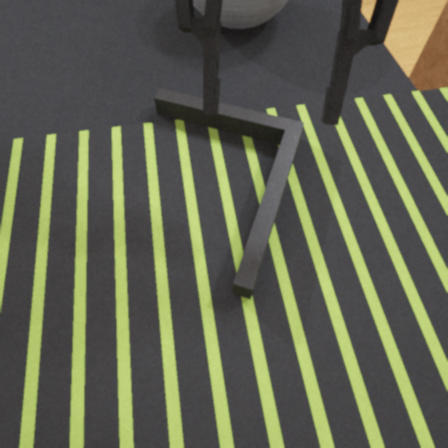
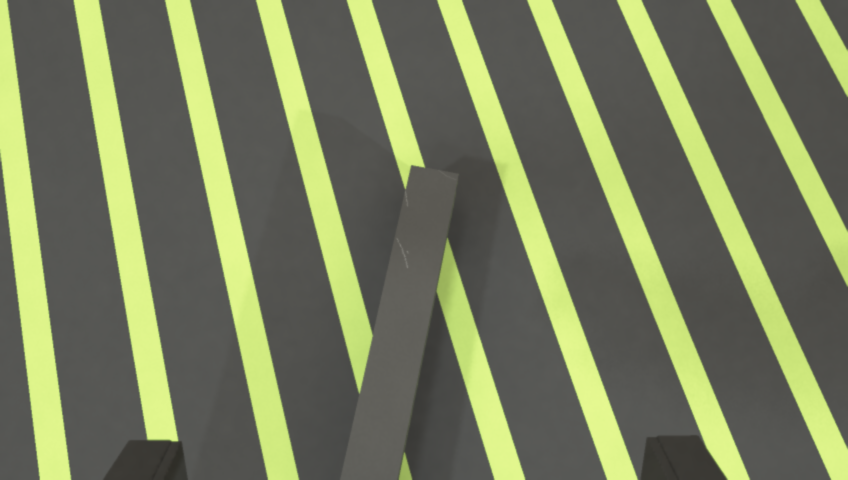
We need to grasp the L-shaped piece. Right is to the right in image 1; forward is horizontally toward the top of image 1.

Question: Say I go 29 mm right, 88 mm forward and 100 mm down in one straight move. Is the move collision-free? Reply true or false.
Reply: false
